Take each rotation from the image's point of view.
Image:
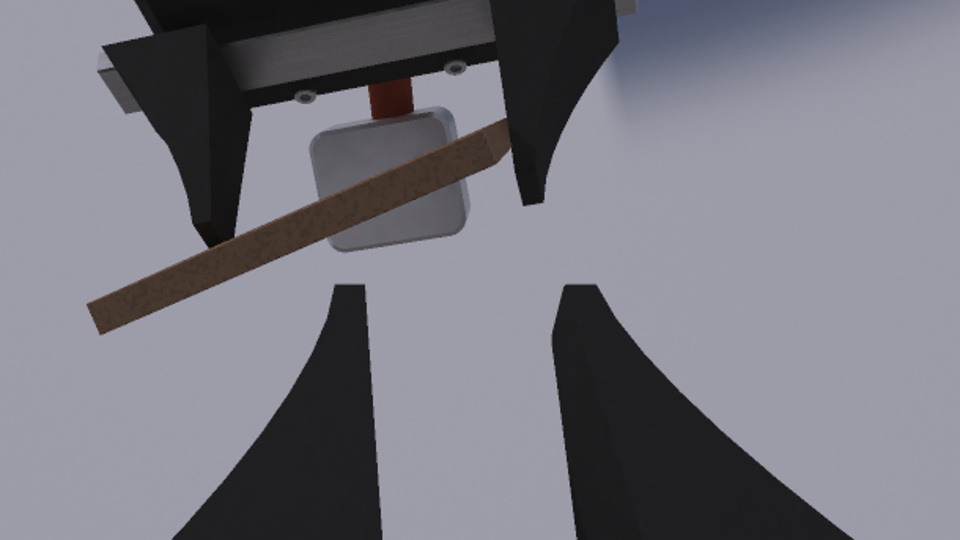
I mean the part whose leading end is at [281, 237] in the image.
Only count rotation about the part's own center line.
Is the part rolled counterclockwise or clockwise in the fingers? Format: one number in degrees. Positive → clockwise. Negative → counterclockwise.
-13.7
